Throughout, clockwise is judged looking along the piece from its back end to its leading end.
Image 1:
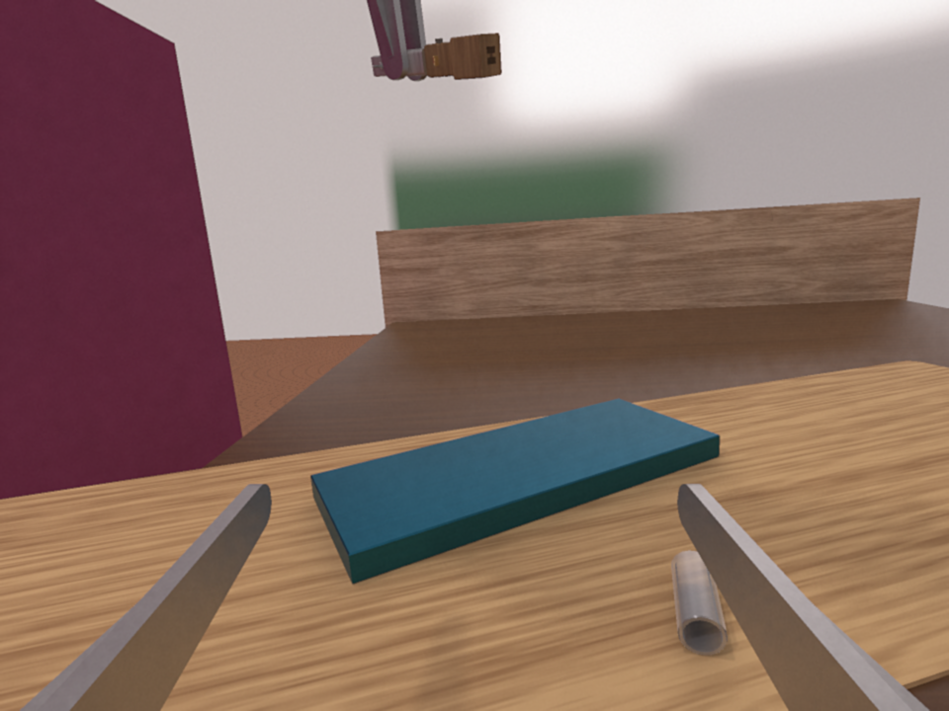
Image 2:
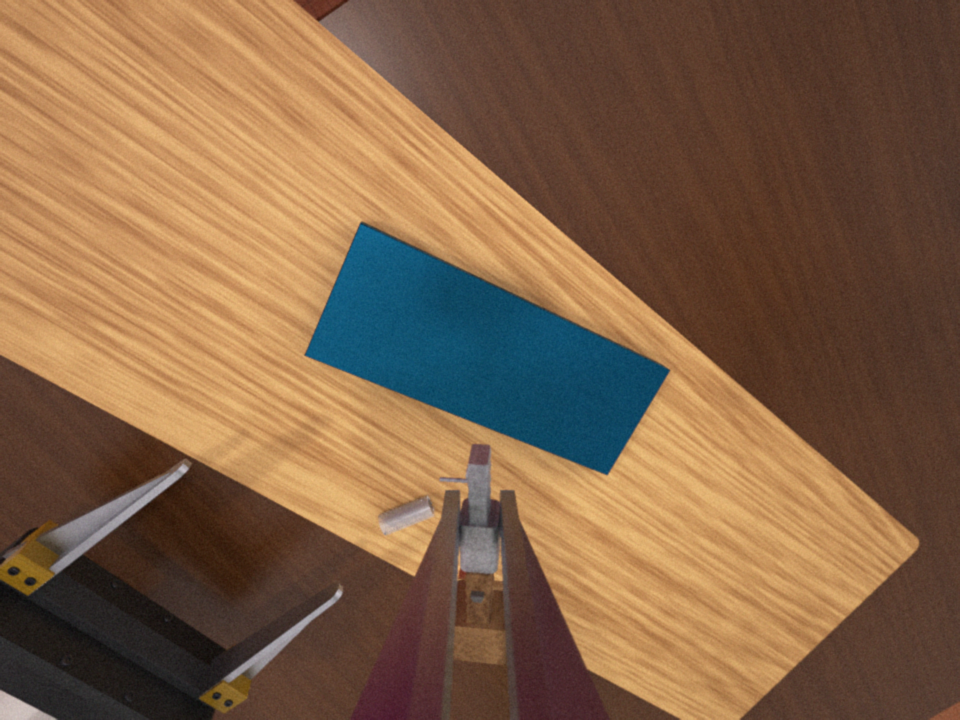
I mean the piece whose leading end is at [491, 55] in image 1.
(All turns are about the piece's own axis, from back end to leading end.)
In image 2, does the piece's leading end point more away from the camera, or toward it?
away

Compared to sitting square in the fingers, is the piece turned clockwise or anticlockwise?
clockwise
